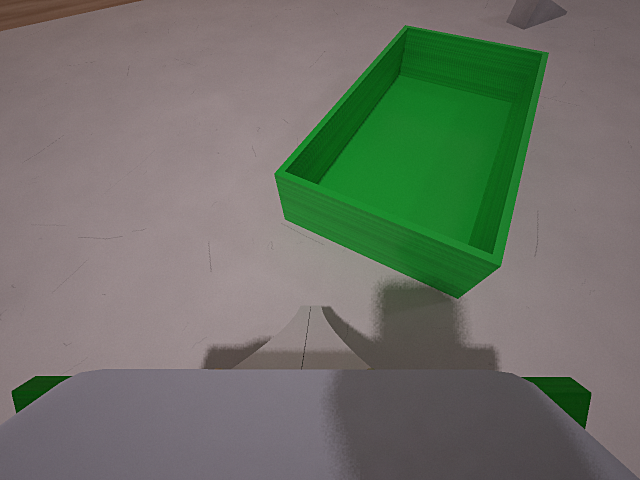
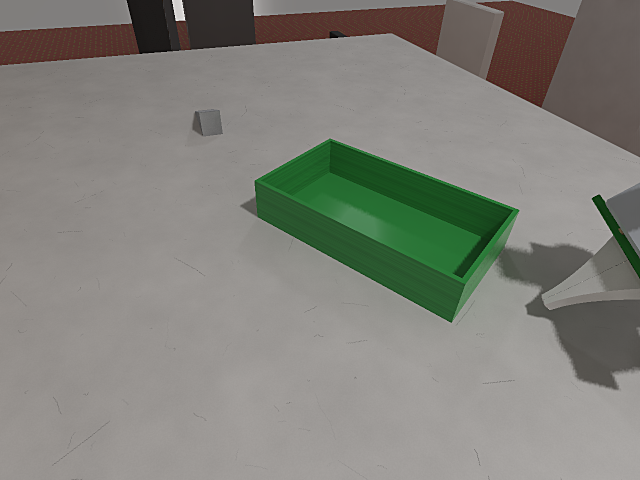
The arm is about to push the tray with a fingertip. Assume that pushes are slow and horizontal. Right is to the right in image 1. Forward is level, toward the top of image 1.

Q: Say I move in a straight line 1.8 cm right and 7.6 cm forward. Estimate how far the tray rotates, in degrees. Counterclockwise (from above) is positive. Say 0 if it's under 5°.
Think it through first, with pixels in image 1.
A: The push goes from (311, 312) to (342, 190).
In image 1, it goes mostly up.
The center of mass is at (422, 139).
The push's line passes left of the center of mass.
Pushing up, left of the center of mass, turns it clockwise.
Answer: -7

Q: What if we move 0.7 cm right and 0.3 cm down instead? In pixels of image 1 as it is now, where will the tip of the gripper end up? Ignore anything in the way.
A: (326, 313)
